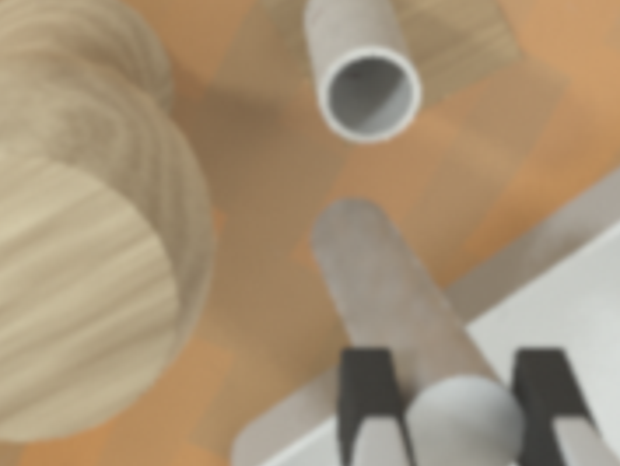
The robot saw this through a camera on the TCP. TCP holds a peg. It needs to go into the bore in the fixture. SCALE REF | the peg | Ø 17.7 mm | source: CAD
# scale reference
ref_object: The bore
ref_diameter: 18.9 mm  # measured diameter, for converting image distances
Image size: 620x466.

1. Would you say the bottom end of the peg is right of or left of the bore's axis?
Left
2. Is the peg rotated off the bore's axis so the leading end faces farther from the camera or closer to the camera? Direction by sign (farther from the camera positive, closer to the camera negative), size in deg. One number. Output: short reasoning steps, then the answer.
If it were straight, the peg would be seen about 28° from end-on
It's seen about 18° from end-on
Its tail end leans 28 - 18 = 10° closer to the camera, so its leading end points farther from the camera
Answer: 10
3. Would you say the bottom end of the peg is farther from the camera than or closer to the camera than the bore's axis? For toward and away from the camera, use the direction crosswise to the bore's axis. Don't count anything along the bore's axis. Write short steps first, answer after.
Leading end at (352, 237), bore at (370, 96)
Gap along the axis ≈ 23.8 mm
Pushed straight in, it lands at (342, 189)
Its miss has a component of 84.3 px farther from the camera
Scale that way ≈ 4.13 px/mm
Offset = 84.3 / 4.13 = 20.4 mm
Answer: Farther
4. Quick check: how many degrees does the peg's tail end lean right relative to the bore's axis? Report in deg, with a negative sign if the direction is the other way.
6
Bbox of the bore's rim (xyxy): [327, 55, 413, 135]
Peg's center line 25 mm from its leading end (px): (371, 272)
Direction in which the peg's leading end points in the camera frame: [-0.05, -0.29, 0.96]
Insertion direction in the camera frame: [0.00, -0.47, 0.88]
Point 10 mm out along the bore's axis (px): (375, 113)
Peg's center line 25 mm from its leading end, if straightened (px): (363, 296)
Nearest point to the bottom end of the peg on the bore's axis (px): (382, 139)
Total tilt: 12 deg
